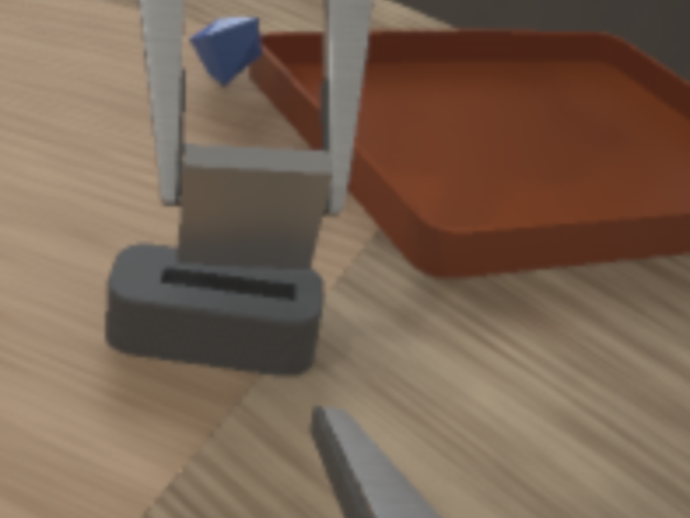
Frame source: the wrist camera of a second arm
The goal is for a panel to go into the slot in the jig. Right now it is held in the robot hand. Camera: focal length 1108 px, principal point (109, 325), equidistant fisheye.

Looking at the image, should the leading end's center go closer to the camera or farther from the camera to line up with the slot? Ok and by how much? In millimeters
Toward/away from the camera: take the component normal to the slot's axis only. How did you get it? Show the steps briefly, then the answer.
Leading end at (243, 256), slot at (229, 283)
Gap along the axis ≈ 7.6 mm
Pushed straight in, it lands at (240, 283)
Its miss has a component of 1.8 px farther from the camera
Scale that way ≈ 2.2 px/mm
Offset = 1.8 / 2.2 = 0.8 mm
=> Closer, 0.8 mm
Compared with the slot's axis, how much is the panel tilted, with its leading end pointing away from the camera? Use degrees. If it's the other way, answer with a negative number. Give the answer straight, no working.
22
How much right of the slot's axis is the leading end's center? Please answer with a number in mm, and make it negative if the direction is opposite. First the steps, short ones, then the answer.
Leading end at (243, 256), slot at (229, 283)
Gap along the axis ≈ 7.6 mm
Pushed straight in, it lands at (240, 283)
Its miss has a component of 11.0 px right
Scale that way ≈ 4.1 px/mm
Offset = 11.0 / 4.1 = 2.7 mm
=> 2.7
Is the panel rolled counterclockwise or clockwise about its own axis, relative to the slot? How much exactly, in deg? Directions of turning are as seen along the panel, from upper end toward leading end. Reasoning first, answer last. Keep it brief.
Across its leading end, its midline runs from (176, 253) to (309, 259)
Matched to the slot, that would run from (177, 246) to (309, 267)
So it's rolled about 8° counterclockwise
=> Counterclockwise, 8 degrees
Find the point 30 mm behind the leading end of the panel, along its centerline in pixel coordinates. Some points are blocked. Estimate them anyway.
(256, 174)
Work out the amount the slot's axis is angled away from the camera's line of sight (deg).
57 degrees
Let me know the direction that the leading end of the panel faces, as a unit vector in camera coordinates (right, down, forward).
[0.00, 0.55, 0.84]
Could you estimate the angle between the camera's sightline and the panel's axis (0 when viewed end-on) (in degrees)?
37 degrees
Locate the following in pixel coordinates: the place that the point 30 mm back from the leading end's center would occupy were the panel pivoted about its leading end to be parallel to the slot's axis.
(256, 144)
